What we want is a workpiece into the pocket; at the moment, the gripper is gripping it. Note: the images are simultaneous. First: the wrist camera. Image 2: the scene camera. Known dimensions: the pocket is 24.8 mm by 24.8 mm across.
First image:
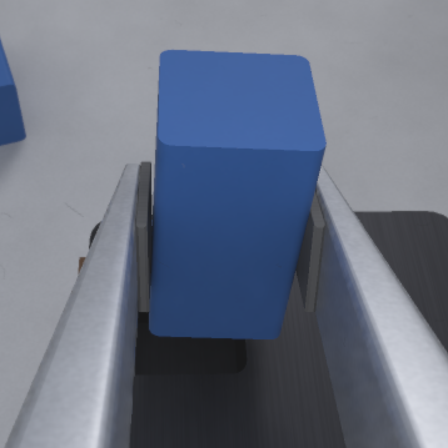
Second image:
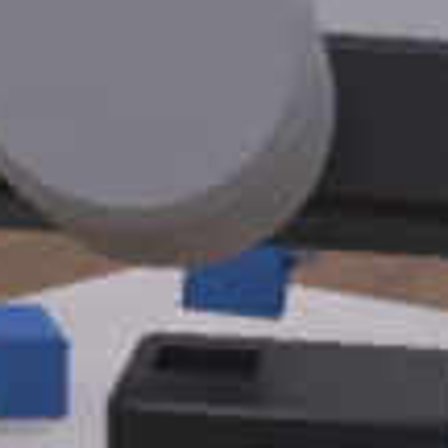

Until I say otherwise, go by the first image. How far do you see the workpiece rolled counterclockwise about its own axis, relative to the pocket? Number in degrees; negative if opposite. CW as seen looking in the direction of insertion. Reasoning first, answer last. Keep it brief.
Across its lower end, its midline runs from (150, 284) to (275, 288)
Matched to the pocket, that would run from (150, 285) to (275, 288)
So it's rolled about 1° clockwise
Final answer: -1

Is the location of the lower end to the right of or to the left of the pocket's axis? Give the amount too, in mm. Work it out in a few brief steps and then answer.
Lower end at (213, 286), pocket at (179, 317)
Gap along the axis ≈ 13.0 mm
Pushed straight in, it lands at (210, 325)
Its miss has a component of 31.3 px right
Scale that way ≈ 5.16 px/mm
Offset = 31.3 / 5.16 = 6.1 mm
Final answer: Right, 6.1 mm

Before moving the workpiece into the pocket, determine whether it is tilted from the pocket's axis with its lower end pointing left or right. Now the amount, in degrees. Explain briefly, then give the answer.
Lower end at (213, 286)
30 mm back along its center line: (229, 161)
If it were straight, that would be at (219, 173)
The difference has a component of 9.9 px right
At about 6.57 px/mm, that's 9.9 / 6.57 = 1.5 mm
Its top leans asin(1.5 / 30) = 3° that way, so its lower end points left
Final answer: Left, 3°

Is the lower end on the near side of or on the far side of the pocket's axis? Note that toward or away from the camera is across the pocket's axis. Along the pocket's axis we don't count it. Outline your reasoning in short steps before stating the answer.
The first image: lower end at (213, 286), pocket at (179, 317)
The second image: lower end at (234, 308), pocket at (207, 359)
Let g be the gap along the axis, d the offset away from the first image's camera, and s the offset to the right in the first image
s ≈ 6.1 mm
In the first image it looks 5.5 mm out along the axis: 0.54 g + 0.84 d - 0.03 s = 5.5
In the second image it looks 12.1 mm out along the axis: 0.97 g + 0.23 d - 0.03 s = 12.1
Solving: g = 13.0 mm, d = -1.6 mm
Final answer: Near side

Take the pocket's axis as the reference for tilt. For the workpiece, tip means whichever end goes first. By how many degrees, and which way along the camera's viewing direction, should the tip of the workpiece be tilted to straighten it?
5° away from the camera
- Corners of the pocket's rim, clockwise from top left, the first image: (117, 266), (239, 265), (248, 373), (113, 375)
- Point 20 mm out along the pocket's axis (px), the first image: (179, 255)
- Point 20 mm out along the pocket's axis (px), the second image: (209, 276)
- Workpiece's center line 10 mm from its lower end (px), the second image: (238, 266)
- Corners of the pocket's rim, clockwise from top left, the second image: (160, 344), (264, 350), (256, 375), (148, 368)
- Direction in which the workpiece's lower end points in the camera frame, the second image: [-0.12, 0.97, 0.22]
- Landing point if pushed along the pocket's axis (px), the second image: (232, 362)

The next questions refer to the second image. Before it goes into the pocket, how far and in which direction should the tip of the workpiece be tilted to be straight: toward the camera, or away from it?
5° away from the camera

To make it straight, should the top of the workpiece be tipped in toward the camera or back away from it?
It should be tipped 5 degrees in toward the camera.
